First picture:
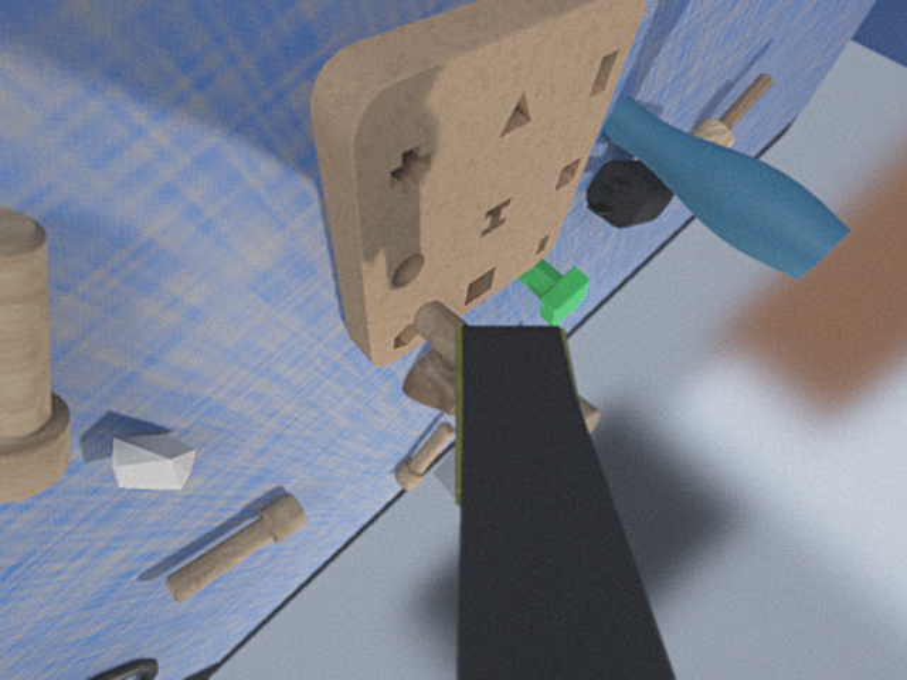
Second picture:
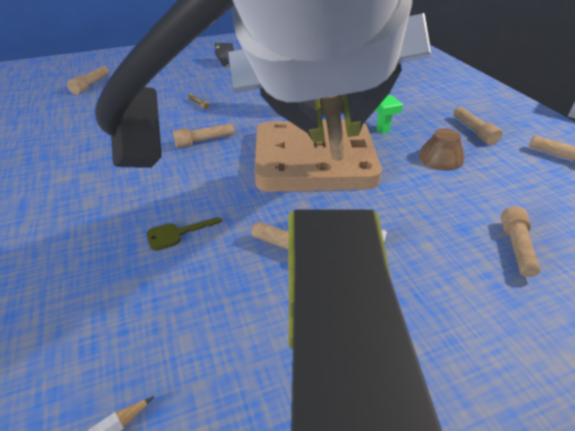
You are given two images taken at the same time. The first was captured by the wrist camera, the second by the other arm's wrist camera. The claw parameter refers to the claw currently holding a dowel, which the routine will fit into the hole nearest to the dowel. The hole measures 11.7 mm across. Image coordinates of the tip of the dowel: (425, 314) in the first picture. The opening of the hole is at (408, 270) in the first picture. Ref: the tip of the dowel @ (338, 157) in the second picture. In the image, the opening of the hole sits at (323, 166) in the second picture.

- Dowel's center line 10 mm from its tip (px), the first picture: (448, 333)
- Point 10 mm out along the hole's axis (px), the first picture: (431, 293)
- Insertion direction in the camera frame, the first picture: [-0.66, -0.67, 0.34]
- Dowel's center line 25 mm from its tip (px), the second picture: (334, 130)
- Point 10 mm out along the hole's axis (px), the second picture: (324, 155)
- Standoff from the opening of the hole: 8.5 mm
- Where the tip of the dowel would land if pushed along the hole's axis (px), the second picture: (337, 166)
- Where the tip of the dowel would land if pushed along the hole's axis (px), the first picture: (407, 296)
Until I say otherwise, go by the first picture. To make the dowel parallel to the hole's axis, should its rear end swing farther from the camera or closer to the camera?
Farther
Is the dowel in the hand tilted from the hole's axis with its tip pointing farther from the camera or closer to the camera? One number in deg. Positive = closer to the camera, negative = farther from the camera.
-9
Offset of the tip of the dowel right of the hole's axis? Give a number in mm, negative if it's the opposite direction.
-5.6
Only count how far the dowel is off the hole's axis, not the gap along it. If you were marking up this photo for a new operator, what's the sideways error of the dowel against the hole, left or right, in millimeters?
Left, 5.6 mm
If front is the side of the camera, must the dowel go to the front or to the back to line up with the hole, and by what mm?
To the front, 10.4 mm.
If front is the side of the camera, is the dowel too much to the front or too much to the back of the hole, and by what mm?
Too much to the back, 10.4 mm.
